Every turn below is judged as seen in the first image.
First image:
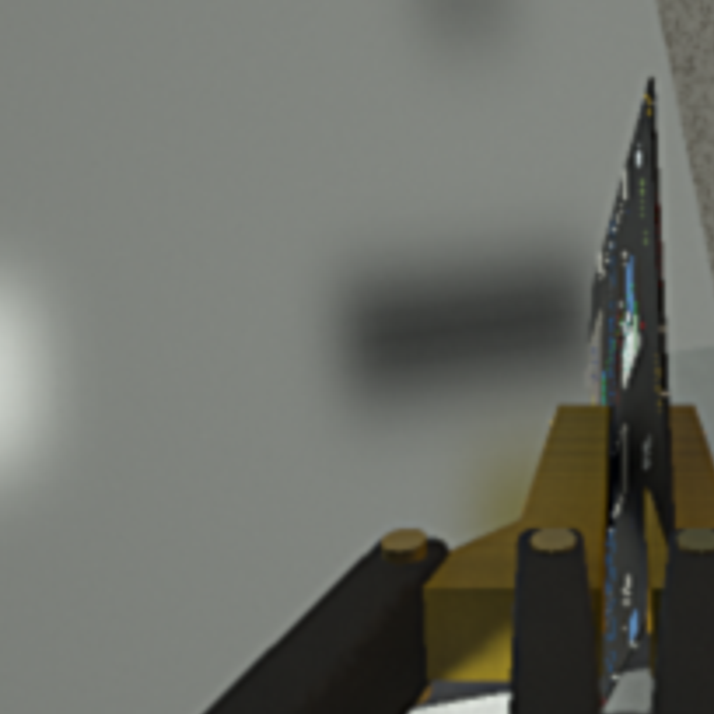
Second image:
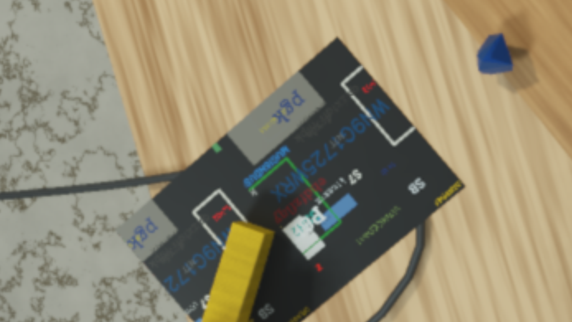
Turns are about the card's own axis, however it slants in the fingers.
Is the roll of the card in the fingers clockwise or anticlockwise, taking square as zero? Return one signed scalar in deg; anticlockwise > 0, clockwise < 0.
-12
